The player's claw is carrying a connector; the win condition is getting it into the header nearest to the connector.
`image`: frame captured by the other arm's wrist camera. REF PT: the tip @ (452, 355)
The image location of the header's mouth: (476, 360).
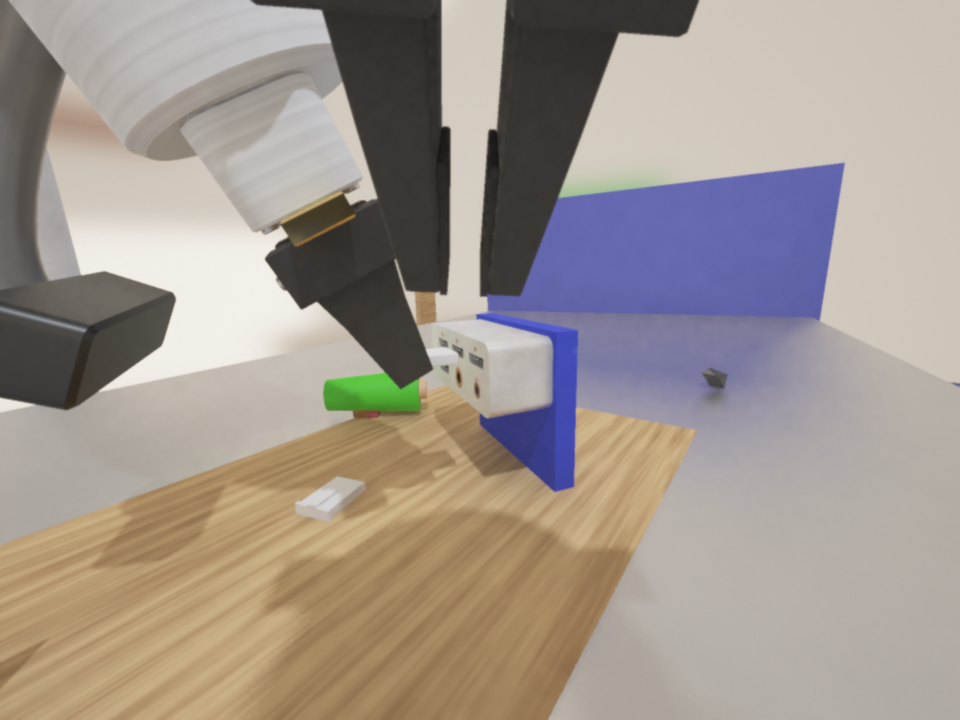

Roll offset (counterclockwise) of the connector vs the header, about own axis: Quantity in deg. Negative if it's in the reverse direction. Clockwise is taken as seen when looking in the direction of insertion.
1
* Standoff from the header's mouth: 11.5 mm
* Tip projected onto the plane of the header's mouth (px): (477, 352)
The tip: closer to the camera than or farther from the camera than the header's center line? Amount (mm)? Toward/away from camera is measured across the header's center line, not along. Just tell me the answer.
Closer, 2.6 mm
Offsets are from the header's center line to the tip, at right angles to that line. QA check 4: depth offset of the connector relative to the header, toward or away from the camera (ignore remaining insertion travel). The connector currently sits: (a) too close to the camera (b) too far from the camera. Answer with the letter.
a
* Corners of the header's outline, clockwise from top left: (468, 351), (483, 359), (483, 370), (469, 362)
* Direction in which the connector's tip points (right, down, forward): [0.93, -0.11, 0.36]
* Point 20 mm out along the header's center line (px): (432, 365)
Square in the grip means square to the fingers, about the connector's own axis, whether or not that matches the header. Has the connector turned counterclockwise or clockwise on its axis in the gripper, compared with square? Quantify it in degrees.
Counterclockwise, 10 degrees
